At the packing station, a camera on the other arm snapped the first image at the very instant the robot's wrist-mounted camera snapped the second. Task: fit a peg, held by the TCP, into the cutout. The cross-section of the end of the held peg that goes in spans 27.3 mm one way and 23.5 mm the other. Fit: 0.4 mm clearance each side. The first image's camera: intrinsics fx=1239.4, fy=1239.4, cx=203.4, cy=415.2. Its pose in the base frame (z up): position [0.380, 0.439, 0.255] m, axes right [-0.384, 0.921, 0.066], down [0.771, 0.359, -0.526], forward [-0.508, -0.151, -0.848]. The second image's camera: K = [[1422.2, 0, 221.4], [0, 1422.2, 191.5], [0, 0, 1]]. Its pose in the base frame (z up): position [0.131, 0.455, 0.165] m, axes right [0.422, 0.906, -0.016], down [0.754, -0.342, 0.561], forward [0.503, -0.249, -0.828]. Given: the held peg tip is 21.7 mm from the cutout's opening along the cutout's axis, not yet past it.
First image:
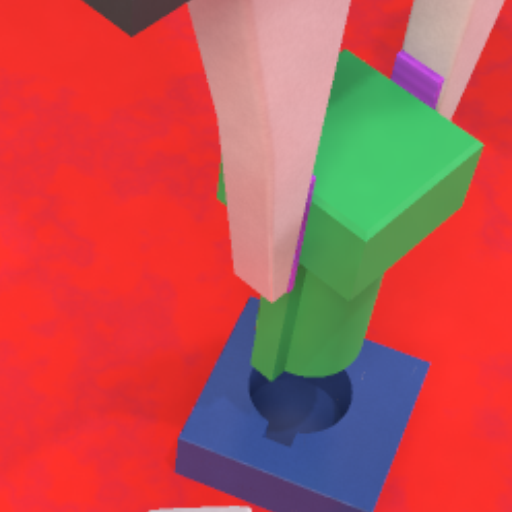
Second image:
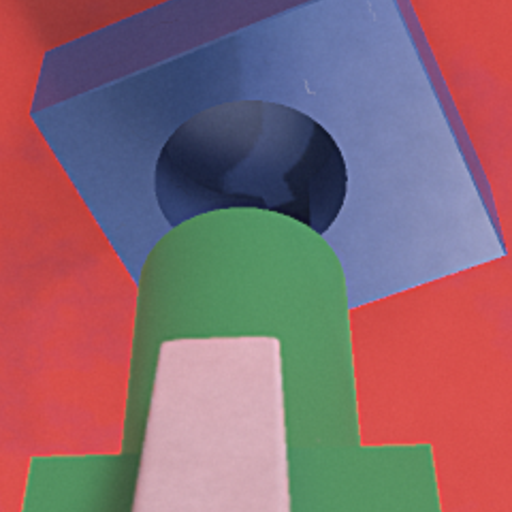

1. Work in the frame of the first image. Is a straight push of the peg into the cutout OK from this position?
No. Roll the peg 22° counterclockwise, as seen from its tail end. Move the peg 0.0010 m right. Then slide it straight in.
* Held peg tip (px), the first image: (309, 332)
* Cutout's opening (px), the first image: (300, 388)
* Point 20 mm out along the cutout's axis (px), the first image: (312, 338)
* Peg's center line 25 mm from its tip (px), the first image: (326, 258)
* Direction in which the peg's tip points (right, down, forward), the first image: [-0.07, 0.53, 0.85]
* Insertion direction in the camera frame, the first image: [-0.07, 0.53, 0.85]
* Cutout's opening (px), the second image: (250, 183)
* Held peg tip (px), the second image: (242, 293)
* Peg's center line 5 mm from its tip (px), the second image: (242, 321)
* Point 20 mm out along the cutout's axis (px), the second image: (250, 281)
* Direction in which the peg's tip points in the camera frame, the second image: [0.02, -0.56, 0.83]
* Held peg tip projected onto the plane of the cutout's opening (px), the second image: (242, 186)
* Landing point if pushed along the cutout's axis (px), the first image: (296, 386)
